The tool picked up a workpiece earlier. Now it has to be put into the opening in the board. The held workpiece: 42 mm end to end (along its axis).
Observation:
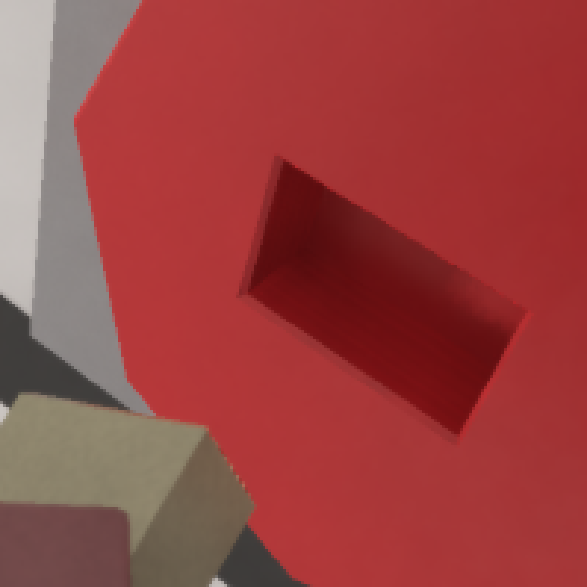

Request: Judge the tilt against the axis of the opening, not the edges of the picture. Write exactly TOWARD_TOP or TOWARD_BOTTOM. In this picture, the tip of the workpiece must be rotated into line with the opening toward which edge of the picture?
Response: TOWARD_BOTTOM

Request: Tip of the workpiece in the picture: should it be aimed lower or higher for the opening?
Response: lower

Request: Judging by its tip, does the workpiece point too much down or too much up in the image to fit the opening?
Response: up

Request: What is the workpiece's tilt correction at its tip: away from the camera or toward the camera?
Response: The tip needs 10° away from the camera.

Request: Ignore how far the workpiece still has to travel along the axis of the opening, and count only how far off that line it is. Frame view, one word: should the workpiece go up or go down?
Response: down

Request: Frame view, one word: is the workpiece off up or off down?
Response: up

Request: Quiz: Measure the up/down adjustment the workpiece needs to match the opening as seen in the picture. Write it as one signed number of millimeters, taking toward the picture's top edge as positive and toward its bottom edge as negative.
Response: -3.6 mm

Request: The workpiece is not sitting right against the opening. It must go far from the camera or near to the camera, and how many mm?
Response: Near to the camera, by 1.9 mm.

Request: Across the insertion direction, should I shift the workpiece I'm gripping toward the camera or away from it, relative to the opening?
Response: I should shift it toward the camera.

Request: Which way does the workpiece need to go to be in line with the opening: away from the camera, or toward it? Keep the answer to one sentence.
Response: It needs to go toward the camera.

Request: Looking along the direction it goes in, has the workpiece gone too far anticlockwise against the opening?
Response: Yes

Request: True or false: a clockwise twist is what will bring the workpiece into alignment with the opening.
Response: True
